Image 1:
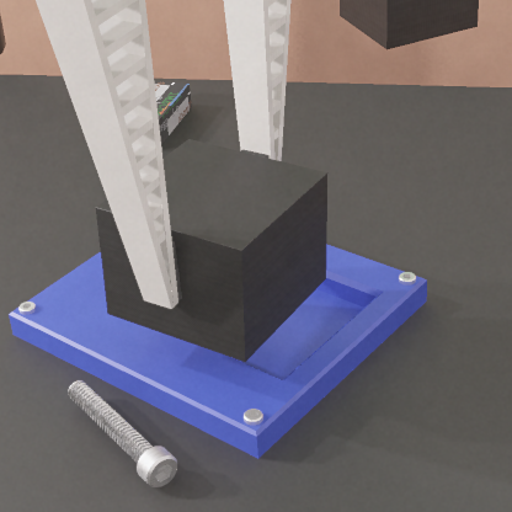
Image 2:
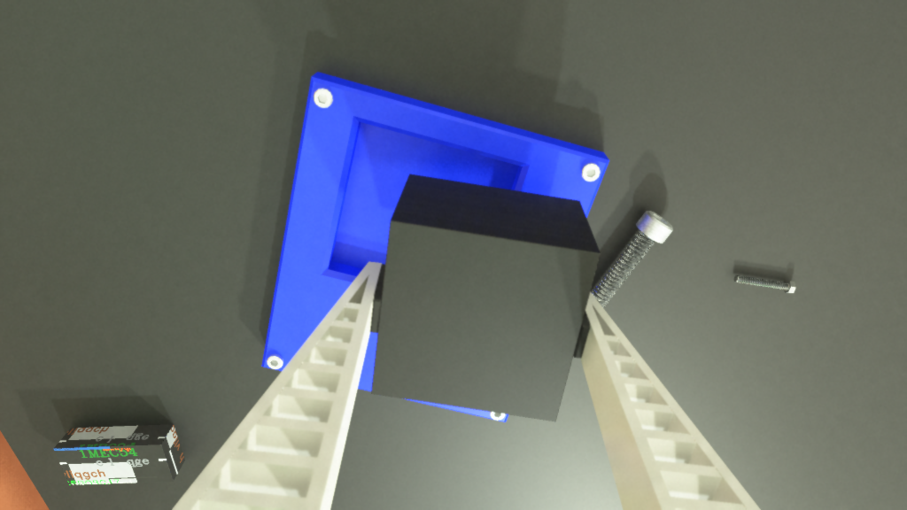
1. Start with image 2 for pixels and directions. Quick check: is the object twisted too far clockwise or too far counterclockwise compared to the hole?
counterclockwise

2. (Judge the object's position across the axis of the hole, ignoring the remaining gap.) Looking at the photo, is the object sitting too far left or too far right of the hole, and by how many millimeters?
Too far right, 23 mm

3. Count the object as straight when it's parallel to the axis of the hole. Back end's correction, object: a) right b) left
a

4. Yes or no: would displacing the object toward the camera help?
Yes

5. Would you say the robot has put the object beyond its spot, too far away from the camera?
Yes
